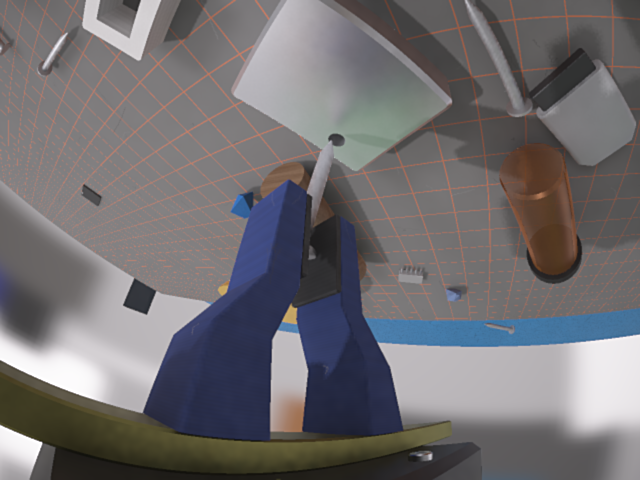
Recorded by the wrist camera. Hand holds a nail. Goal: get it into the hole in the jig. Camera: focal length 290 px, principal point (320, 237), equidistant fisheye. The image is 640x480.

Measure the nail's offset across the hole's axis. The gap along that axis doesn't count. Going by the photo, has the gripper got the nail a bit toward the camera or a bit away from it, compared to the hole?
A bit toward the camera, 2.8 mm.
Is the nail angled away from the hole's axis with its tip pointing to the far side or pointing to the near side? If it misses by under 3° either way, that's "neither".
neither
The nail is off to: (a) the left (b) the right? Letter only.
a
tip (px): (331, 141)
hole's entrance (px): (336, 140)
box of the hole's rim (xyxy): [328, 133, 345, 146]
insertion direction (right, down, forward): [0.23, -0.85, 0.48]
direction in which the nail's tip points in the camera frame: [0.23, -0.85, 0.48]
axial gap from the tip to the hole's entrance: 4.5 mm
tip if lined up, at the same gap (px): (334, 148)
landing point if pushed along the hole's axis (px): (333, 133)
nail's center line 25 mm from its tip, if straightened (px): (313, 196)
